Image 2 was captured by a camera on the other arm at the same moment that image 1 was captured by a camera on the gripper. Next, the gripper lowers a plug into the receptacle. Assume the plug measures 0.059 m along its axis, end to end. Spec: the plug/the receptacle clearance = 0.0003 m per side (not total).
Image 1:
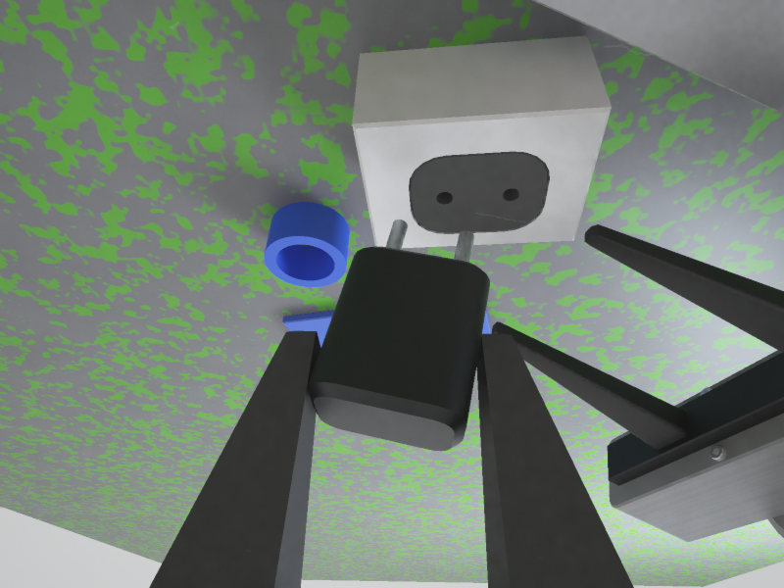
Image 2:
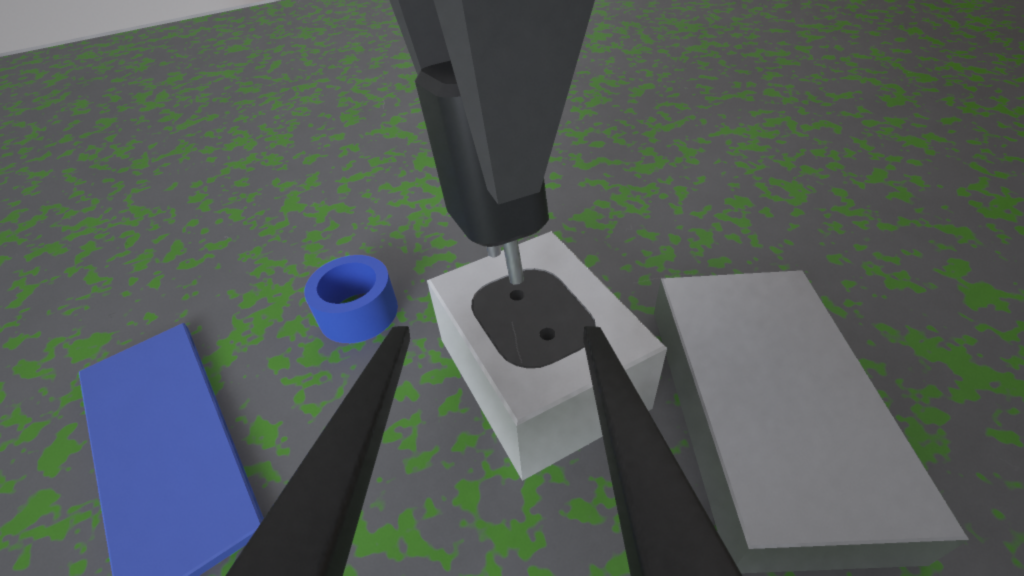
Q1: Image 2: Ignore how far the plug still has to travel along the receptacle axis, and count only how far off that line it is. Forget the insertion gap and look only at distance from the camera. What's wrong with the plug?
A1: Too far from the camera.

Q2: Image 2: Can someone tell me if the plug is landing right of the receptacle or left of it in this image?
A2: It's landing left of it.

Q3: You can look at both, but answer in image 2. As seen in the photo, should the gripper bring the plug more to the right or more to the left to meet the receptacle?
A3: It should bring it more to the right.

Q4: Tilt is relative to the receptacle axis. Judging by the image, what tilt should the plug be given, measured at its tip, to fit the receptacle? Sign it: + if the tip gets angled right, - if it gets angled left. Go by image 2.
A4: -5°

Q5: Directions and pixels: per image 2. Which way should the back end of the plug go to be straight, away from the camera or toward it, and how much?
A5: Toward the camera, 11 degrees.

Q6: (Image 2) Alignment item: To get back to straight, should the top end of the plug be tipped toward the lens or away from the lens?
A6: The top end should be tipped 11° toward the lens.

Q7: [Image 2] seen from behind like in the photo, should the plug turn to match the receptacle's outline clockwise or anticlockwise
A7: anticlockwise

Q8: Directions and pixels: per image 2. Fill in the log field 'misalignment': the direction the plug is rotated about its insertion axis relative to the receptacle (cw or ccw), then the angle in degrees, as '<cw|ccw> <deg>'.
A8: cw 5
